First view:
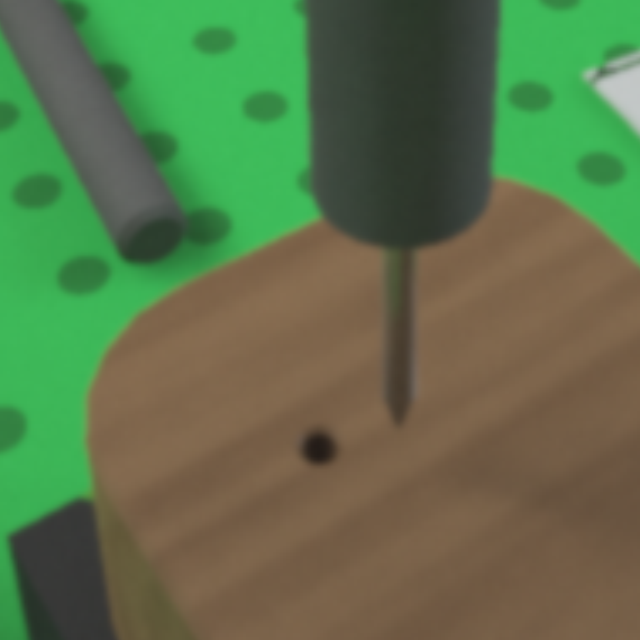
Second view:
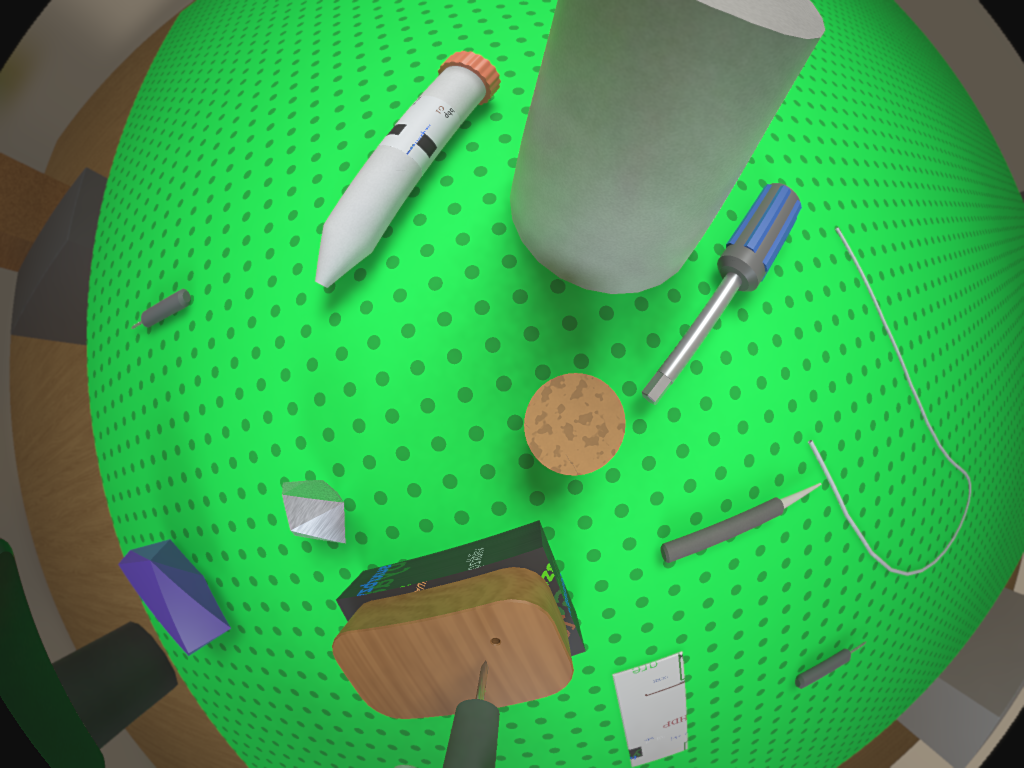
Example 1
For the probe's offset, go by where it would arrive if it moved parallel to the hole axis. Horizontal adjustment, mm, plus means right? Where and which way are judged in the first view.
-5.1 mm
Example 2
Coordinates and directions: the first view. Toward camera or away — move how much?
1.5 mm away from the camera.
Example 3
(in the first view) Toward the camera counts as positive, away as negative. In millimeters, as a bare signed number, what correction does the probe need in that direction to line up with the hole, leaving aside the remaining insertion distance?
-1.5
